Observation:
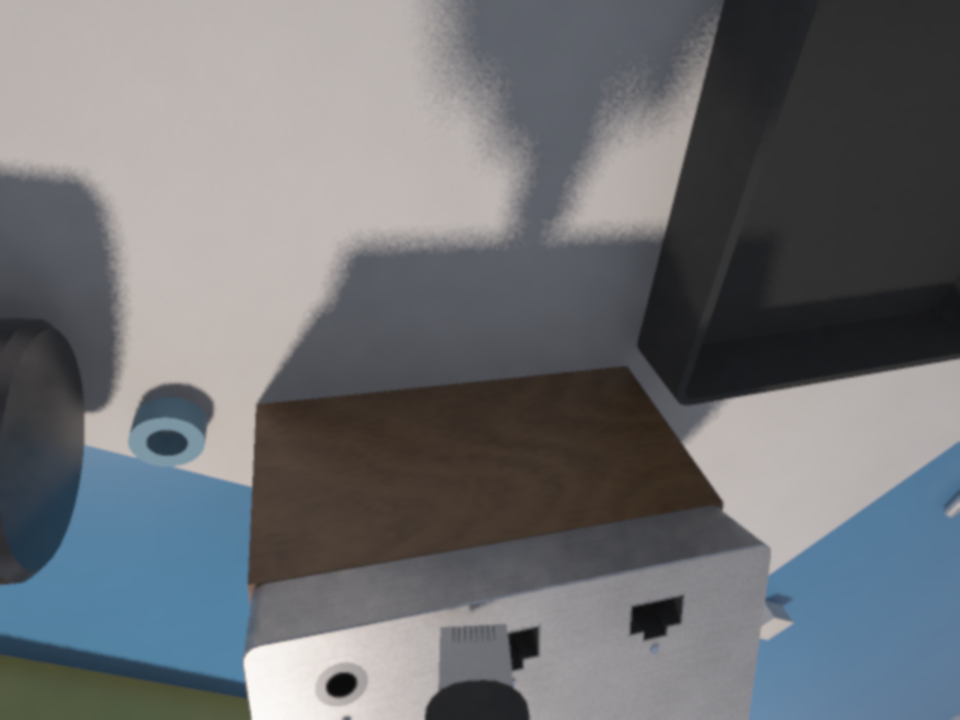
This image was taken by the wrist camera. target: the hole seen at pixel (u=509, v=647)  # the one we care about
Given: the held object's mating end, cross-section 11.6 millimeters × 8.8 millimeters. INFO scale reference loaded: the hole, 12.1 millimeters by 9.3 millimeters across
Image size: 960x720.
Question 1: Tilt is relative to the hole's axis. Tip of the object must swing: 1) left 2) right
1
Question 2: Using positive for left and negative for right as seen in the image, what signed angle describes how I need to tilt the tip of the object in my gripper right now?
13°
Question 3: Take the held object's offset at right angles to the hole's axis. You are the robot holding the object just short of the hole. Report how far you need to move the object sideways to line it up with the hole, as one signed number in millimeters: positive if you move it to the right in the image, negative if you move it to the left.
+5.6 mm
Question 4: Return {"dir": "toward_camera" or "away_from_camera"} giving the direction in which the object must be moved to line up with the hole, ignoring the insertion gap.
{"dir": "away_from_camera"}
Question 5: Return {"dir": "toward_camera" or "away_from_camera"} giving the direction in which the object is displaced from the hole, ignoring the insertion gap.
{"dir": "toward_camera"}
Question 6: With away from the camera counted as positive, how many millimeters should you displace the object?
10.9 mm
